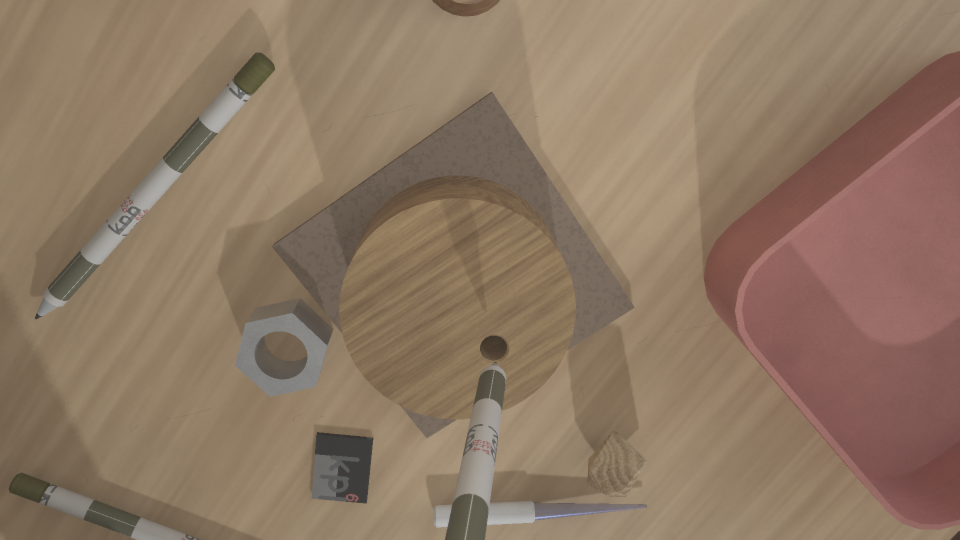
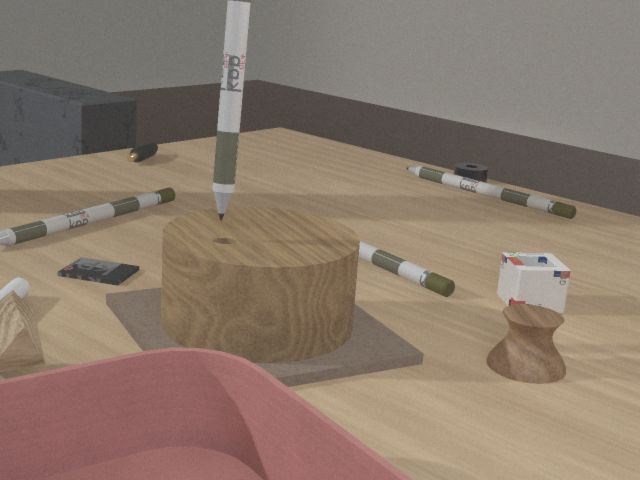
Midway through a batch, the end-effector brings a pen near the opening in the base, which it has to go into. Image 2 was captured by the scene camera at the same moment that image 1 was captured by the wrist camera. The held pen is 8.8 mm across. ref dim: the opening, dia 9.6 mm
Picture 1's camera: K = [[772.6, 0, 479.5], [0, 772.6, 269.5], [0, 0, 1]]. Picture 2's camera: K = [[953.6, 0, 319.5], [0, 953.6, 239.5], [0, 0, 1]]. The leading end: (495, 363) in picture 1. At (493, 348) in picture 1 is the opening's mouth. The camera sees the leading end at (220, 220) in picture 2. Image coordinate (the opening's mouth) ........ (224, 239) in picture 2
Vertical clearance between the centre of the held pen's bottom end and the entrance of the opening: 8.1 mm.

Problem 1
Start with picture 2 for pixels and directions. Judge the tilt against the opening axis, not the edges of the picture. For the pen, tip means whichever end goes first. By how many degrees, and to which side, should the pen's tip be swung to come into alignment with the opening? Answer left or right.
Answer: 3 degrees, right
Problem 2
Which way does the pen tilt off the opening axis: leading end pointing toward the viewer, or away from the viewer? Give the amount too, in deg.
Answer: toward, 7°
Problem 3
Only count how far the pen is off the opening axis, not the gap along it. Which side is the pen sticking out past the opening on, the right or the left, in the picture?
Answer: left
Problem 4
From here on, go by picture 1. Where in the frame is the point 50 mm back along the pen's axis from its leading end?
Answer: (483, 434)
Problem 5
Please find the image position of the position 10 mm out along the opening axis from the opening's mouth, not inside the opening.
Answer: (495, 360)
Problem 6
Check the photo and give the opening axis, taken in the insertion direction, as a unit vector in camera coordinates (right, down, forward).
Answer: [-0.04, -0.31, 0.95]
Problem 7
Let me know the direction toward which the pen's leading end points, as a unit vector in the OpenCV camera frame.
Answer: [0.09, -0.29, 0.95]
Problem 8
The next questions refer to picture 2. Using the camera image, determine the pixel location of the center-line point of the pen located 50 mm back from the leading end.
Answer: (231, 95)
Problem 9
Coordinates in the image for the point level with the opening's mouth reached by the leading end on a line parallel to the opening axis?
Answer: (220, 239)
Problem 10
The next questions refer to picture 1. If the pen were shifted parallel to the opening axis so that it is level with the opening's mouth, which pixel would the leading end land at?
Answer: (494, 353)
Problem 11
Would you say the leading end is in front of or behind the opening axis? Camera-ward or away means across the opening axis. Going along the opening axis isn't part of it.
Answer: behind
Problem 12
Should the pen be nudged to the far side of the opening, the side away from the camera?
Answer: No
